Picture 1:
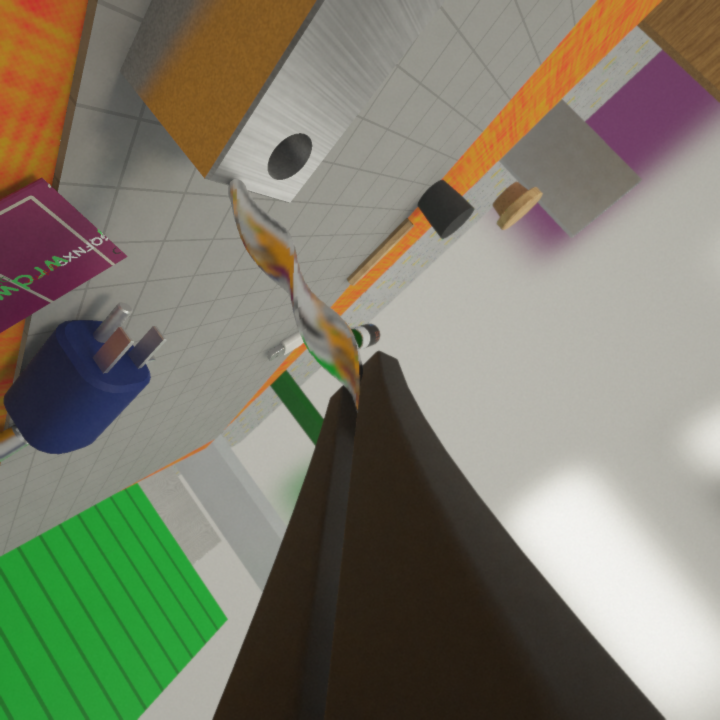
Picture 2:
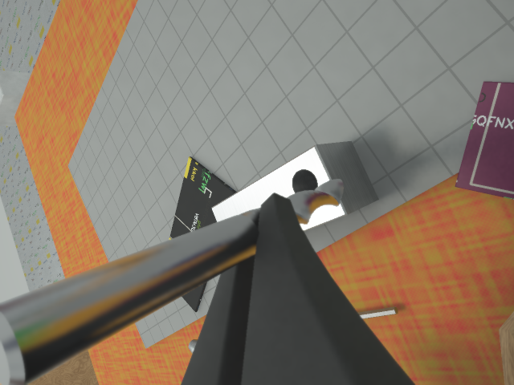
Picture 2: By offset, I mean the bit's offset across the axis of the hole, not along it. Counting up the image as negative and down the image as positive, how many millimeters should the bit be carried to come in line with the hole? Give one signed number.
-6.0 mm
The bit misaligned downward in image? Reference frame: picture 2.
Yes
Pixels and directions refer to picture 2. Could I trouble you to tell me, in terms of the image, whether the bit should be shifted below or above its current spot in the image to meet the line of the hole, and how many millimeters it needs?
Above, 6.0 mm
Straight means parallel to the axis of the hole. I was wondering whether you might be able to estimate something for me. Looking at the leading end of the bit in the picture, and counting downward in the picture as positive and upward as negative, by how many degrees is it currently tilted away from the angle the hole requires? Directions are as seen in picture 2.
-2°
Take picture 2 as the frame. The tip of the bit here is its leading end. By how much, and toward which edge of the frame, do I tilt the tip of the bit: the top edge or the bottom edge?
2° toward the bottom edge
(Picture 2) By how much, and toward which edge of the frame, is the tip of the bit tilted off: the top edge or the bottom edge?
2° toward the top edge
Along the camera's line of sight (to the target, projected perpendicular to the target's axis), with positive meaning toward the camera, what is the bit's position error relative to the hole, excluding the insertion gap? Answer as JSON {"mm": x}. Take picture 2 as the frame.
{"mm": 12.6}
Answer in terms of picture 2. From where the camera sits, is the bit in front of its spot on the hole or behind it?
in front
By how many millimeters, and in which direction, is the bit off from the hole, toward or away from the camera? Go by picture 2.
12.6 mm toward the camera
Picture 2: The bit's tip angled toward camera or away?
away
